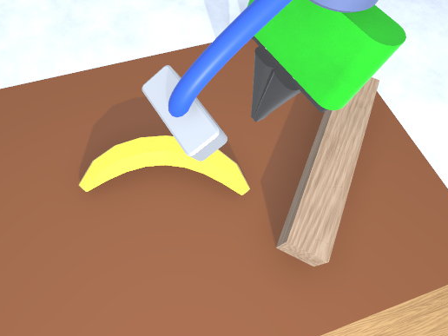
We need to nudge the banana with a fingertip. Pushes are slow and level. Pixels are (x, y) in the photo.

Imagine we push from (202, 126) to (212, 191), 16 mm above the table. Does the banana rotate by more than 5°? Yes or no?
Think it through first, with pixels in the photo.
In the photo, it goes mostly down.
The center of mass is at (165, 158).
The push's line passes right of the center of mass.
Pushing down, right of the center of mass, turns it clockwise.
Answer: Yes
